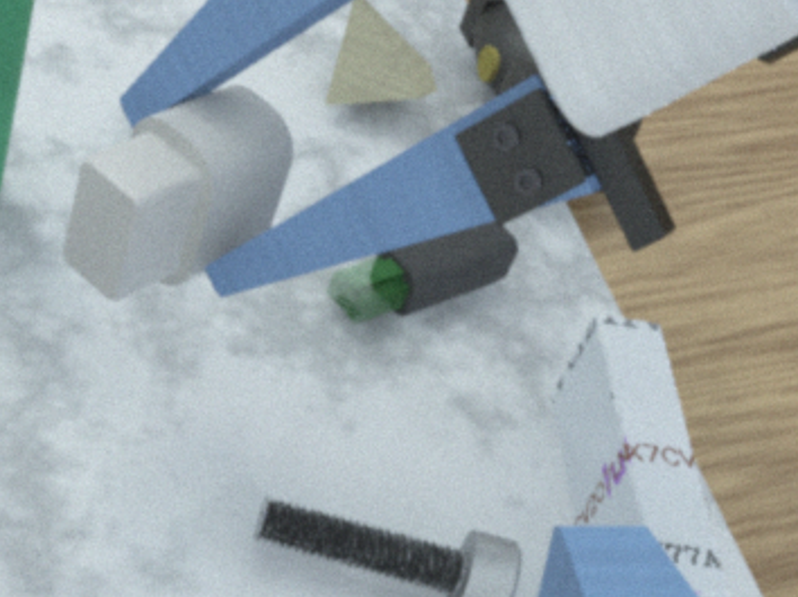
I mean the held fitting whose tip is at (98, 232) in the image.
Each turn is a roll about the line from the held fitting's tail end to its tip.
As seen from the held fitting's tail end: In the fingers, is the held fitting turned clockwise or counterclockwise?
Clockwise

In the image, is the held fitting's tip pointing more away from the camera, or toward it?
Toward
